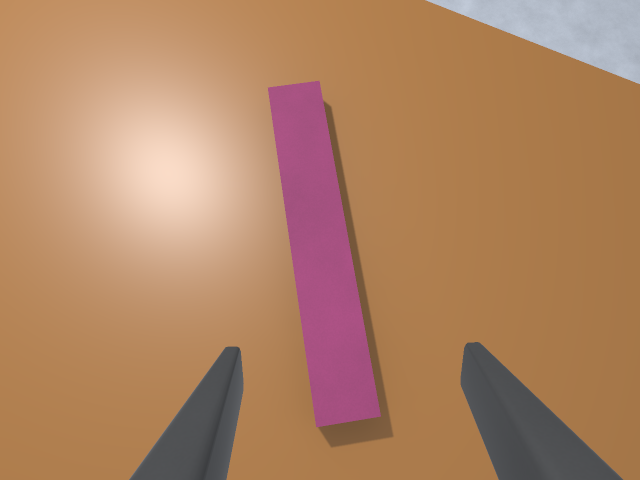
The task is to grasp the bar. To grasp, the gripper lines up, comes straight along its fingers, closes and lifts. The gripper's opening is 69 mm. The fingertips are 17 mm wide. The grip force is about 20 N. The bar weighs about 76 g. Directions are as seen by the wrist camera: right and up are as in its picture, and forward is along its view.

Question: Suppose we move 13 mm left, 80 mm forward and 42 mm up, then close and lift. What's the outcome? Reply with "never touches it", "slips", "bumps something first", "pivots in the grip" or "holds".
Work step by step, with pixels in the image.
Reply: Open fingertips: [242, 235] and [384, 233]
Their height above the table: 26 mm
Way in: clear.
Between the pads: nothing. They close 7 mm short of it.
Answer: never touches it

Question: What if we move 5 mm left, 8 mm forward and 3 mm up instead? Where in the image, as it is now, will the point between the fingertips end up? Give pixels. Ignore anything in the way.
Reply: [334, 350]

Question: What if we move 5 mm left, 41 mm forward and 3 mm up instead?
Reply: [332, 330]

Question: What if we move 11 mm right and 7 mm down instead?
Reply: [386, 389]

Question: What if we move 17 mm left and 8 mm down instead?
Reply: [298, 390]

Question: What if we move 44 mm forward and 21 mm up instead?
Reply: [345, 286]

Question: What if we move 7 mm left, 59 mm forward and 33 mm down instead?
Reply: [327, 404]

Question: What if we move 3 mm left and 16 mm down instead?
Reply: [341, 414]

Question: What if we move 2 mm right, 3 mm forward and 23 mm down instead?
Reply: [358, 433]
